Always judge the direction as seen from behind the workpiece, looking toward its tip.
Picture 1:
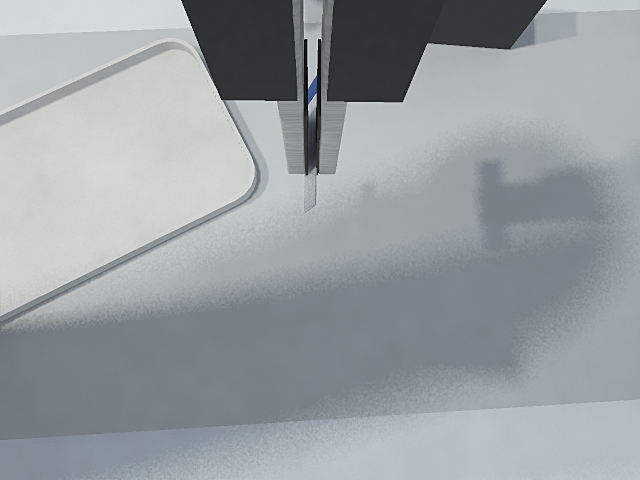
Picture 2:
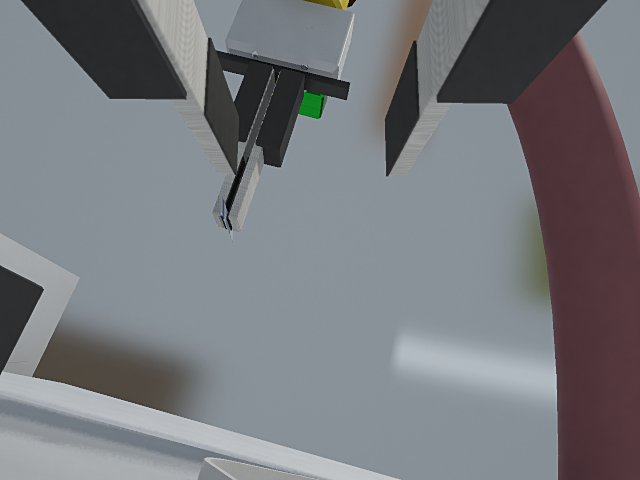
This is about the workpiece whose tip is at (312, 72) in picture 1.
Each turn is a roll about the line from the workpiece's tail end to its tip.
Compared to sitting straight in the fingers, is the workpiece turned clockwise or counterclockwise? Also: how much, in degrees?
18° clockwise
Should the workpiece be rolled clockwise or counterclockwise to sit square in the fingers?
Counterclockwise
